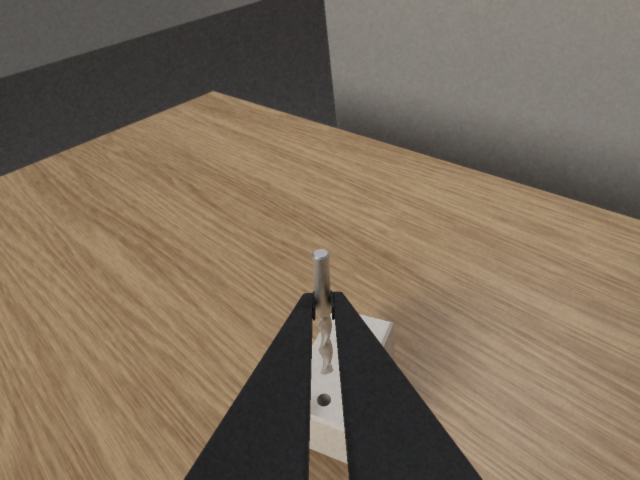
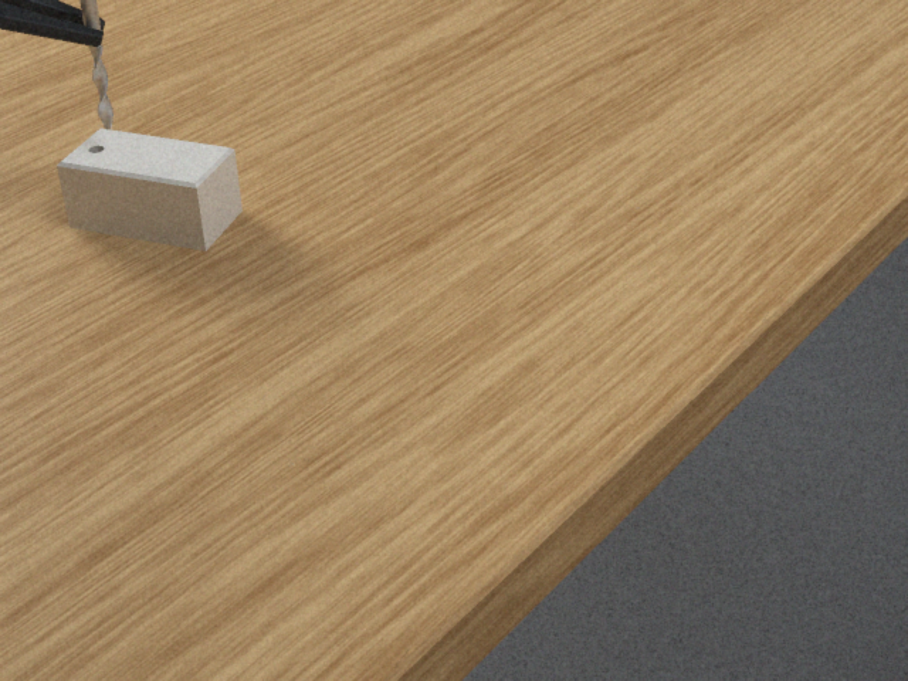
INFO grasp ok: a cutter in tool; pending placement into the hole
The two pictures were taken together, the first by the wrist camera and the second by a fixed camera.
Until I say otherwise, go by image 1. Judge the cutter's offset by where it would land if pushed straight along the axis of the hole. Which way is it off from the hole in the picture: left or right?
Right

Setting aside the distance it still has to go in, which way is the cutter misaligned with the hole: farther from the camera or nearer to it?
Farther

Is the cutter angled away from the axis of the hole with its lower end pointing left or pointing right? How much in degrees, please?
5° left

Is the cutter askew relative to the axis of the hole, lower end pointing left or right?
left

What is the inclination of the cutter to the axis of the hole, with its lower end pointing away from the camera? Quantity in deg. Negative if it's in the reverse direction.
-2
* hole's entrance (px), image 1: [324, 399]
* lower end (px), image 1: [326, 371]
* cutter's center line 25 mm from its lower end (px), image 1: [324, 332]
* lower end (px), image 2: [107, 126]
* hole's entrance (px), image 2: [96, 149]
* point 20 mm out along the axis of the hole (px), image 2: [87, 105]
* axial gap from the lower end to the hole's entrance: 11.3 mm
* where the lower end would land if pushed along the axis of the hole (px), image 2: [112, 151]
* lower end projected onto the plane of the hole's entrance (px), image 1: [329, 386]
